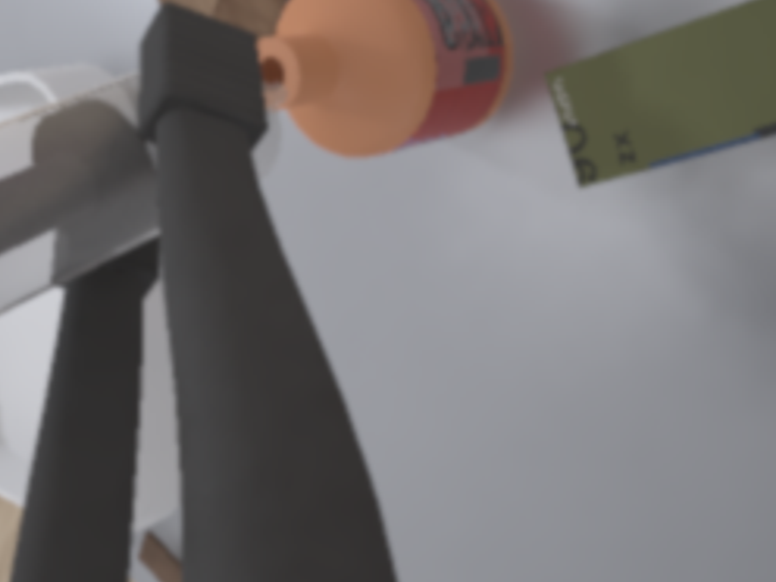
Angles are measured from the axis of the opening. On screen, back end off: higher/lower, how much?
Lower, 10°

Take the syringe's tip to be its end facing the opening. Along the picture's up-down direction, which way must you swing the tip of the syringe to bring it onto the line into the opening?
Downward

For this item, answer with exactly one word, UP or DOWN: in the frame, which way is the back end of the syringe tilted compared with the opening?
DOWN

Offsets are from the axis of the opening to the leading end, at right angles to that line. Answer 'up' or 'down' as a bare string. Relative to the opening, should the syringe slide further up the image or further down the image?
up

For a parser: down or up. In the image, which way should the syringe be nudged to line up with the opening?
up

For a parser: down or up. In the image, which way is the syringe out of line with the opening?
down

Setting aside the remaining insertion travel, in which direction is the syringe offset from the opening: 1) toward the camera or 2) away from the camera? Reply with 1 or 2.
1
